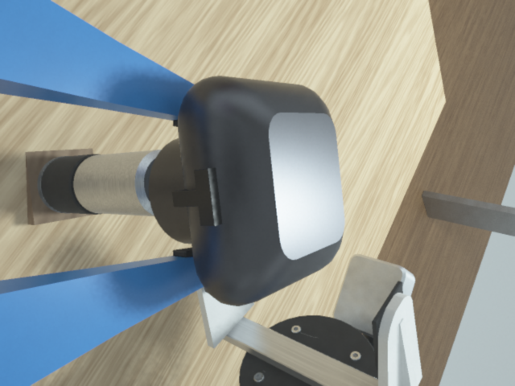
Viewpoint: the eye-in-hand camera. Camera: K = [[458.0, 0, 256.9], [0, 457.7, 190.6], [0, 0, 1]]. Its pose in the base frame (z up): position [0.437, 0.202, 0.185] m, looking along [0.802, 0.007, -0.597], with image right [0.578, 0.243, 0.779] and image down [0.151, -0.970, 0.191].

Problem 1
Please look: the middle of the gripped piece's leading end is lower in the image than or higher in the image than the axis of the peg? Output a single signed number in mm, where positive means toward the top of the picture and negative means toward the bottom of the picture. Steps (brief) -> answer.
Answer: Leading end at (191, 190), peg at (166, 183)
Gap along the axis ≈ 11.8 mm
Pushed straight on, it lands at (167, 190)
Its miss has a component of 7.2 px toward the bottom of the picture
Scale that way ≈ 2.96 px/mm
Offset = 7.2 / 2.96 = 2.4 mm
Answer: -2.4

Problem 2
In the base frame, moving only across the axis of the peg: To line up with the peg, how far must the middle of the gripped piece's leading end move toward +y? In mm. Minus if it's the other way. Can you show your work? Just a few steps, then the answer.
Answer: Move toward the bottom of the picture ≈ -2.4 mm, along [0.17, -0.97, 0.19]
Move away from the viewer ≈ -0.2 mm, along [0.98, 0.17, 0.02]
y: -2.4 × -0.97 + -0.2 × 0.17 = 2.3 mm
Answer: +2.3

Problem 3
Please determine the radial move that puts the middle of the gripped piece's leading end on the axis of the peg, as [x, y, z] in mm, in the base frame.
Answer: [-0.6, 2.3, -0.5]

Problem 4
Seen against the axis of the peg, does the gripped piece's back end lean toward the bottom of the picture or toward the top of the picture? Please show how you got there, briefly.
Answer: Leading end at (191, 190)
30 mm back along its center line: (264, 185)
If it were straight, that would be at (264, 190)
The difference has a component of 4.9 px toward the top of the picture
At about 3.56 px/mm, that's 4.9 / 3.56 = 1.4 mm
Its back end leans asin(1.4 / 30) = 3° that way, so its leading end points toward the bottom of the picture
Answer: Up

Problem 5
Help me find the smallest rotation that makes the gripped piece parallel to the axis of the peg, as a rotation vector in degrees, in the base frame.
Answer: [3, 0, 0]

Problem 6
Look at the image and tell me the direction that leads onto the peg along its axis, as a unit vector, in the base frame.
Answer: [0.05, -0.18, -0.98]

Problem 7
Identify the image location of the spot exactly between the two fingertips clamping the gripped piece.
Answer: (242, 188)

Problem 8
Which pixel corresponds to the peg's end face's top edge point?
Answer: (166, 155)

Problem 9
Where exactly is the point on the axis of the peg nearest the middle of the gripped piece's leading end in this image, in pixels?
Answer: (190, 182)
